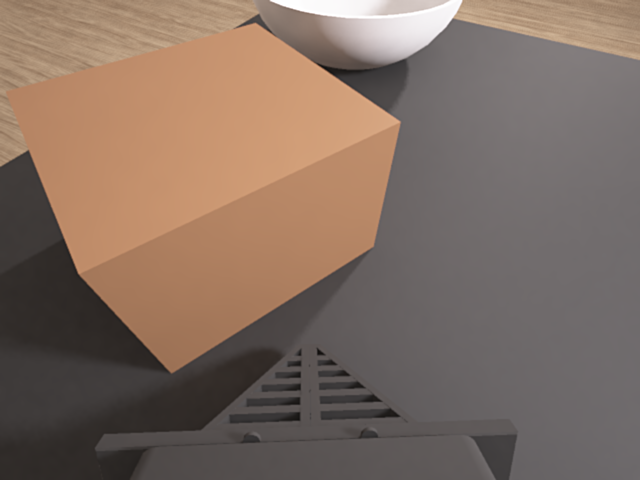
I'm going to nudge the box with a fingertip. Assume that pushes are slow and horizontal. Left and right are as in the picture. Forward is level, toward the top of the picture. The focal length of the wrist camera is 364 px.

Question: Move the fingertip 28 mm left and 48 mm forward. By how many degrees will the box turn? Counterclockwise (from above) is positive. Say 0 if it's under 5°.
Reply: 0

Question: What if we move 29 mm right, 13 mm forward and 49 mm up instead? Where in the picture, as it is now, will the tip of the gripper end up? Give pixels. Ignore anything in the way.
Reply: (388, 270)

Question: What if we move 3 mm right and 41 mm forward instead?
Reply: (316, 277)
